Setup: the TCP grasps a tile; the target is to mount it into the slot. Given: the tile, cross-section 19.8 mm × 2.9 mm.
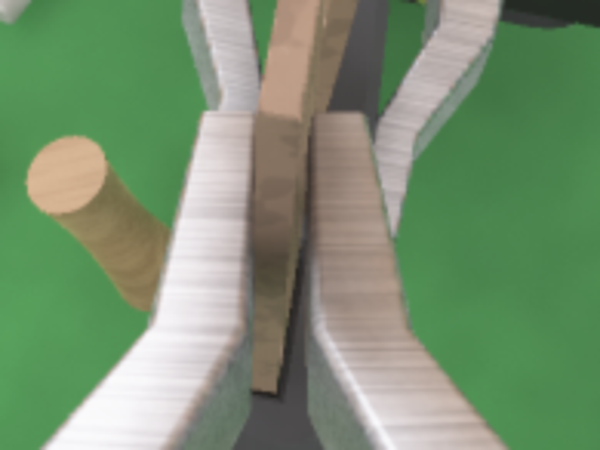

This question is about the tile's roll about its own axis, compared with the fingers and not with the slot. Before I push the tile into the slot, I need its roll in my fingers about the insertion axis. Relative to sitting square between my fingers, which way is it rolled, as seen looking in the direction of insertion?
Clockwise
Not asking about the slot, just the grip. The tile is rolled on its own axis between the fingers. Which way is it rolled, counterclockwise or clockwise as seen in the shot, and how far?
Clockwise, 8°
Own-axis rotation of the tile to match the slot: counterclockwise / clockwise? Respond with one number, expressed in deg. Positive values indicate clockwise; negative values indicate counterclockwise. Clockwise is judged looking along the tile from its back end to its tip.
0
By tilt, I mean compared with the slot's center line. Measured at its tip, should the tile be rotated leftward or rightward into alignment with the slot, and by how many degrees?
Leftward, 5°
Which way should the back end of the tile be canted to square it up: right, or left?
It should be canted right.
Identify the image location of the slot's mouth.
(277, 316)
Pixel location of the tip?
(276, 315)
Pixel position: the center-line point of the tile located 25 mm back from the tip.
(282, 228)
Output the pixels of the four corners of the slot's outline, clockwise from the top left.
(275, 239), (303, 244), (278, 397), (249, 391)
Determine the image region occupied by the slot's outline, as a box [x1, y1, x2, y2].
[249, 239, 303, 397]
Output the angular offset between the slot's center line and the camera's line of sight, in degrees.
20
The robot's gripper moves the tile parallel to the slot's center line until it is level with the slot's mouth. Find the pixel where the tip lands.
(276, 315)
